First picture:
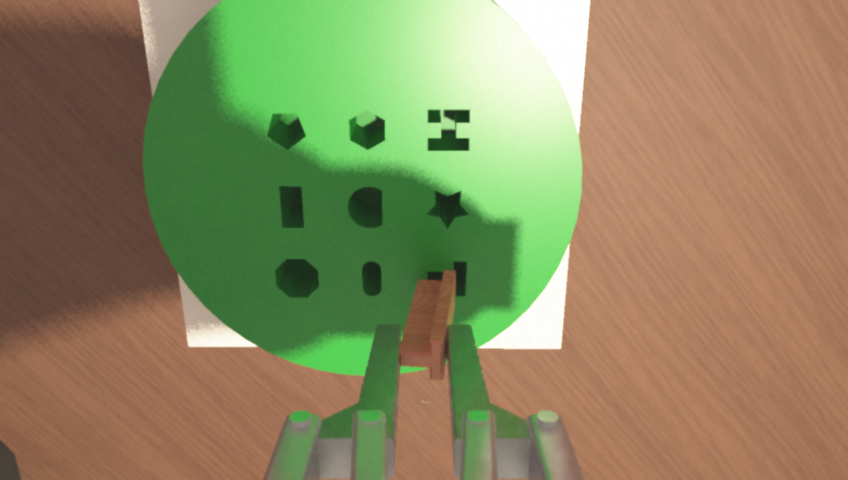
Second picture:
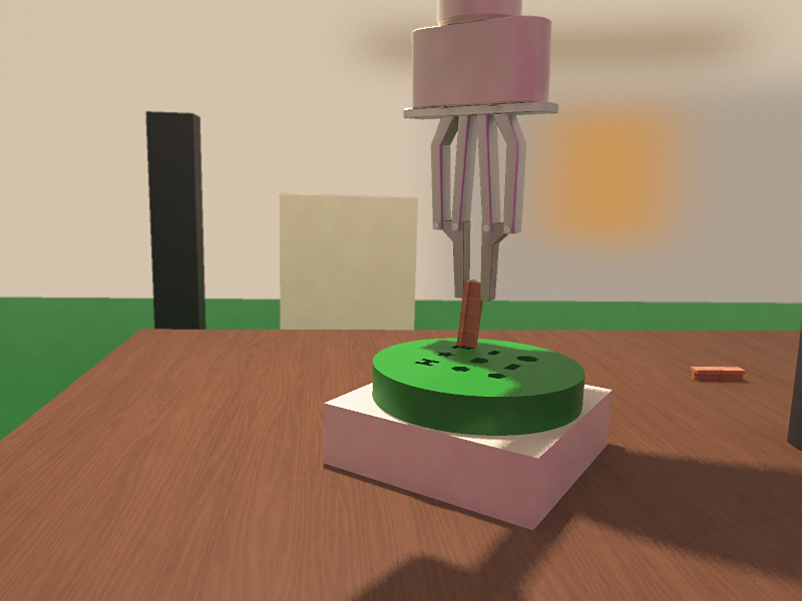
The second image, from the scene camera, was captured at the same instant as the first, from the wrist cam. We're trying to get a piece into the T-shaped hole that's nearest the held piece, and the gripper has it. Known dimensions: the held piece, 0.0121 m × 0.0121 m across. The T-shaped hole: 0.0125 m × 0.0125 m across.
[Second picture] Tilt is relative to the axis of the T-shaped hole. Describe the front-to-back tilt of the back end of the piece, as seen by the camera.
Leaning toward the camera
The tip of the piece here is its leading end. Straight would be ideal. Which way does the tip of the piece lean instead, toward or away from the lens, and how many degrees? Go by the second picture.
Away from the lens, 3°
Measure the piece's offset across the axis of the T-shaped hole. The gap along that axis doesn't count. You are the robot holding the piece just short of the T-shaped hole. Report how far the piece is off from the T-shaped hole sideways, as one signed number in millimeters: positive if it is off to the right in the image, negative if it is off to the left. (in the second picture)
+3.8 mm
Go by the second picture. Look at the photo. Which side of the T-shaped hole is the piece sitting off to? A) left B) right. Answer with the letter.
B
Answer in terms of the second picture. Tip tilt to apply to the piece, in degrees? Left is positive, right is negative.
-4°
